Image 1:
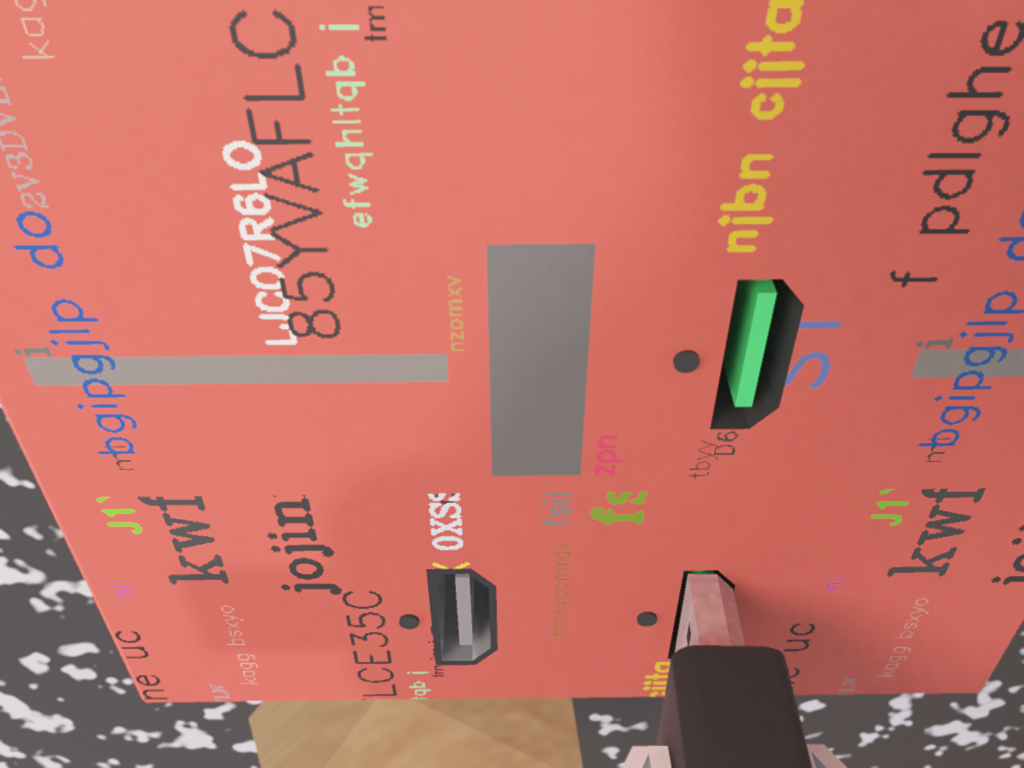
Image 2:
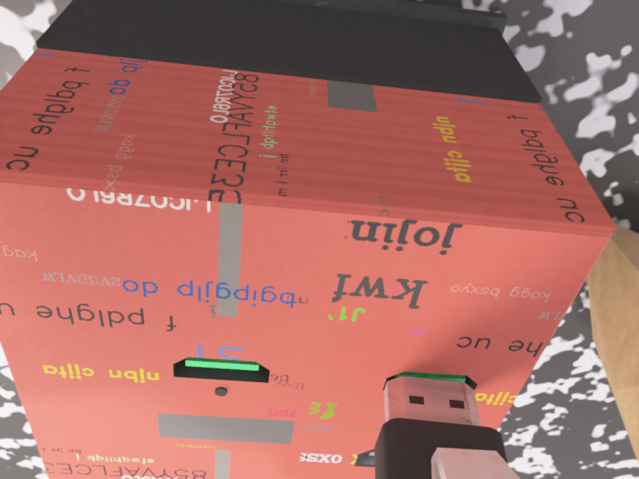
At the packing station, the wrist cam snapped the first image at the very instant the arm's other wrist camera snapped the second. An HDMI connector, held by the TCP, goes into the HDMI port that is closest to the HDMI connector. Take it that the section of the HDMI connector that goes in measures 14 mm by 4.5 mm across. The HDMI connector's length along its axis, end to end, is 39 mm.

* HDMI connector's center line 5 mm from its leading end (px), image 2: (433, 414)
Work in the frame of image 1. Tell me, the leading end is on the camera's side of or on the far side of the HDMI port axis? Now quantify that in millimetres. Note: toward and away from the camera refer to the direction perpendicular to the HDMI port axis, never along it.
0.3 mm to the camera's side
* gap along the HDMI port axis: 0.5 mm
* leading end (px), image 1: (702, 619)
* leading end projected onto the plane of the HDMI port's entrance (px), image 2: (429, 383)
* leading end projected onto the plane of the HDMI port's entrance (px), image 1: (701, 615)
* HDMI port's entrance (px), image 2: (431, 383)
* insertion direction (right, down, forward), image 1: [-0.01, -0.65, 0.76]
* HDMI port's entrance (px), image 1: (701, 616)
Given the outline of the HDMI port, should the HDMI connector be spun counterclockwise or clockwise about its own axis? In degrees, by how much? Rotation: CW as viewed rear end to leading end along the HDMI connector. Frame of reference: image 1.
0 deg
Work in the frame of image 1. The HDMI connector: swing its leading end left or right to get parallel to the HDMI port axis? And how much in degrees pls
1 deg left
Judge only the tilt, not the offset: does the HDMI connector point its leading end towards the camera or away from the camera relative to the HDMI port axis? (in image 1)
away
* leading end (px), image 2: (430, 386)
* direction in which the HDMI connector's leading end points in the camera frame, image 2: [0.04, -0.67, 0.74]
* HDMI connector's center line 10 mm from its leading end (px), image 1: (718, 709)
